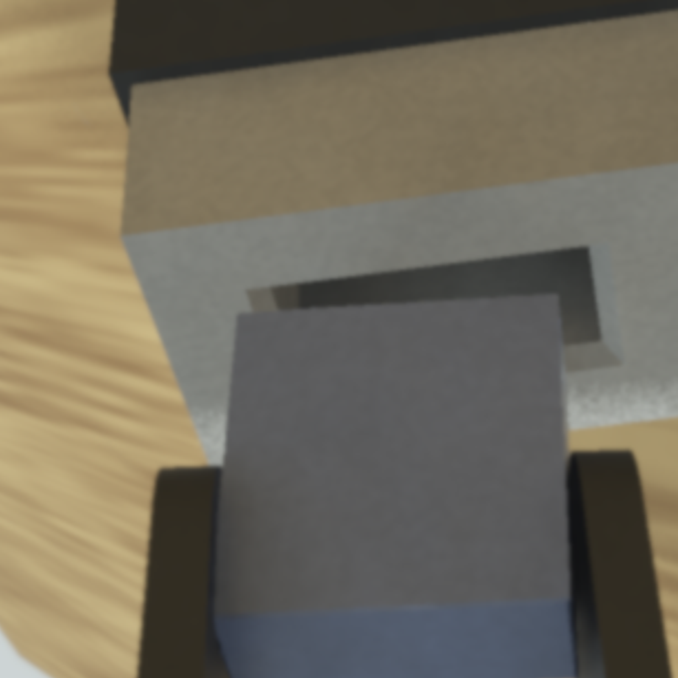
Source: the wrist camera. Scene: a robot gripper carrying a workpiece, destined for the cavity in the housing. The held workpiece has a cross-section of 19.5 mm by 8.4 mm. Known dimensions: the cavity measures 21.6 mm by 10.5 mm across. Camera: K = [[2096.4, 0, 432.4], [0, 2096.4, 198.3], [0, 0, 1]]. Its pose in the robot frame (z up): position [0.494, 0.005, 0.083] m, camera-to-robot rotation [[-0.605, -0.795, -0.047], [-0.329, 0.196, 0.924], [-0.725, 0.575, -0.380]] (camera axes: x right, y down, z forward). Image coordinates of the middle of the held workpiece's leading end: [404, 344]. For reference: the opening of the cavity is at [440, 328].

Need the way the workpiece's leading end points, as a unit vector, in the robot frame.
[0.54, 0.48, -0.69]
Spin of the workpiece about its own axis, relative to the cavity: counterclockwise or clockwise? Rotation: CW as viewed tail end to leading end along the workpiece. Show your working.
Across its leading end, its midline runs from [249, 354] to [562, 335]
Matched to the cavity, that would run from [250, 358] to [561, 331]
So it's rolled about 2° clockwise
So: Clockwise
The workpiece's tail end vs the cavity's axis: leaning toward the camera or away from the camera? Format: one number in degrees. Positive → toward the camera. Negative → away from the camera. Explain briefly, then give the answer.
If it were straight, the workpiece would be seen about 51° from end-on
It's seen about 51° from end-on
Its tail end leans 51 - 51 = 0°
So: 0
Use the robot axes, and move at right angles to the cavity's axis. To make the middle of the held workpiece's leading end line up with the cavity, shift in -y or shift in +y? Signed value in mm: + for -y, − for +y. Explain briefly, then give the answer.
Move right ≈ 2.4 mm, along [-0.57, -0.33, -0.76]
Move away from the camera ≈ 9.9 mm, along [-0.59, 0.80, 0.09]
y: 2.4 × -0.33 + 9.9 × 0.8 = 7.1 mm
So: -7.1
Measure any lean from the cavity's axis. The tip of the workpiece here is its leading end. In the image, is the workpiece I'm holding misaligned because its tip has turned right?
Yes
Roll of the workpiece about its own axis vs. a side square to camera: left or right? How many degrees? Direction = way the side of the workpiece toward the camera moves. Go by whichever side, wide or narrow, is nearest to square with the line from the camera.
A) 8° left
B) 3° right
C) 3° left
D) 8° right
A
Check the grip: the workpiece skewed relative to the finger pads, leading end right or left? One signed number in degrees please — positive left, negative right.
-3
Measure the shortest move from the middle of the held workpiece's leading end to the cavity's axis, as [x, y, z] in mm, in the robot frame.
[-7.2, 7.1, -0.9]
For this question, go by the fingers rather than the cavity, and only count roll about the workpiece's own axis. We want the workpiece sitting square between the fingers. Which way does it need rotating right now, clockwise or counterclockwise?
It needs rotating clockwise, by 6°.
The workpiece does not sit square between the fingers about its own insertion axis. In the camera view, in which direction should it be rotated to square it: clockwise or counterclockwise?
Clockwise
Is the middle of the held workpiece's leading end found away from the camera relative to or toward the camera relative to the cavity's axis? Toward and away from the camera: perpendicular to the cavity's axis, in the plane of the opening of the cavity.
Toward
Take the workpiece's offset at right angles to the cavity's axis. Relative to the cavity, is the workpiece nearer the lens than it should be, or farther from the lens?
Nearer
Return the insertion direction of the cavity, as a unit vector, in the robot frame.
[0.58, 0.50, -0.65]
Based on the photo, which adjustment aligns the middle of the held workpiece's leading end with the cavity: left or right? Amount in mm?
Right, 2.4 mm
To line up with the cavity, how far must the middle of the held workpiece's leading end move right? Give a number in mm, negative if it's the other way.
2.4
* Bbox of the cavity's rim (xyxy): [269, 258, 604, 393]
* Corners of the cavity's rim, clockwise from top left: [269, 299], [590, 258], [604, 356], [299, 393]
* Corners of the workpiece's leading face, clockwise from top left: [237, 310], [557, 291], [566, 377], [260, 395]
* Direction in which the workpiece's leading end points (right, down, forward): [0.01, -0.73, 0.68]
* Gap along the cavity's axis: 9.2 mm
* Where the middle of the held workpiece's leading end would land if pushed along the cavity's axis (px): [400, 234]
